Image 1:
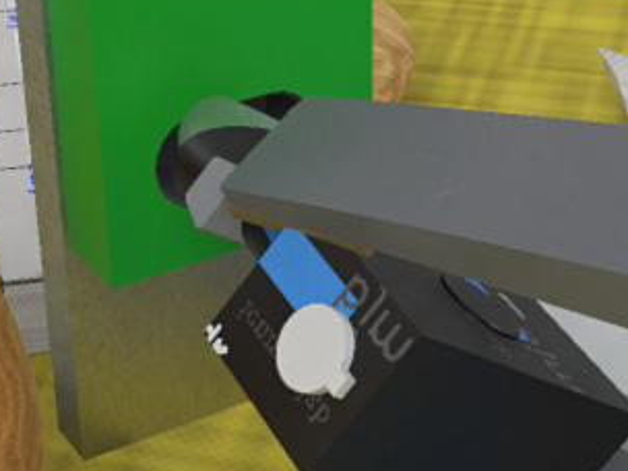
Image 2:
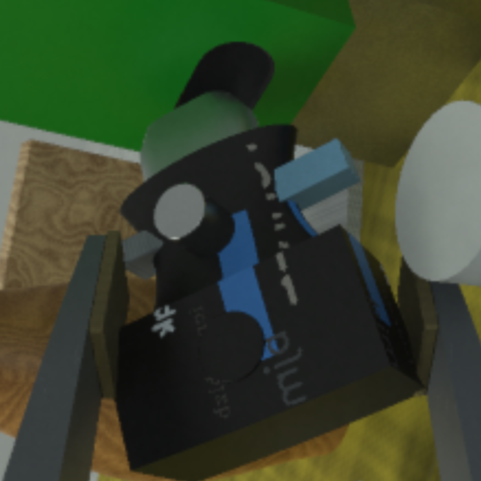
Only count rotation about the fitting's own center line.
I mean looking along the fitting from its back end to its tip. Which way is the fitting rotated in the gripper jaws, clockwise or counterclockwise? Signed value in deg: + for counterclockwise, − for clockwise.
26.1

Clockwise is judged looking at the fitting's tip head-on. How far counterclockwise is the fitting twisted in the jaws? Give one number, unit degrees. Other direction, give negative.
-26.1
